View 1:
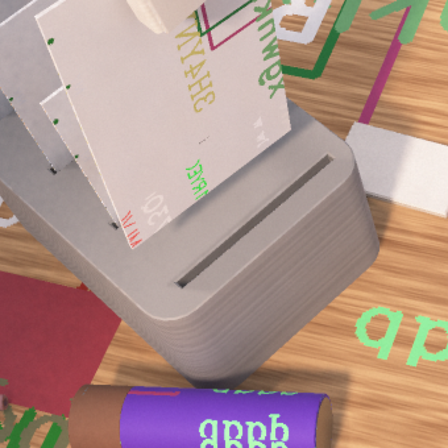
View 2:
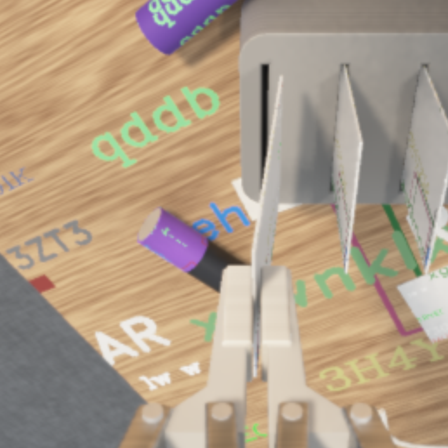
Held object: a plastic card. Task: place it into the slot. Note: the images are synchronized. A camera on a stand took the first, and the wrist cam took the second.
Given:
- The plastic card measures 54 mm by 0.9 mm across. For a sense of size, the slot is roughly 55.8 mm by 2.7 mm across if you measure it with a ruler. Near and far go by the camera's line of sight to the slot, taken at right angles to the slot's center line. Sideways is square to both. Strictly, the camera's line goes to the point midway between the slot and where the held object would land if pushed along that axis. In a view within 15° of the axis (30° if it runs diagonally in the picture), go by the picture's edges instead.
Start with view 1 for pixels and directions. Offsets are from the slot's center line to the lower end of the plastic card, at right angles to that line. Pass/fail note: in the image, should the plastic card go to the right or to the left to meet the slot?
To the right
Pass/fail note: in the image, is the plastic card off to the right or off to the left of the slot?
Off to the left
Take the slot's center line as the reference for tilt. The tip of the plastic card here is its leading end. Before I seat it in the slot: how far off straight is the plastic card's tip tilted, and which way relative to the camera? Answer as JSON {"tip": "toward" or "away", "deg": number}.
{"tip": "away", "deg": 4.3}
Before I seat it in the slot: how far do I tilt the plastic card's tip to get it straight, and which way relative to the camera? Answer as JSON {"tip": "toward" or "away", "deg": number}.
{"tip": "toward", "deg": 4.3}
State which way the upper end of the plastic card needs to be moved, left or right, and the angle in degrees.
Left, 5.9 degrees
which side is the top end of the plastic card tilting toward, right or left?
right
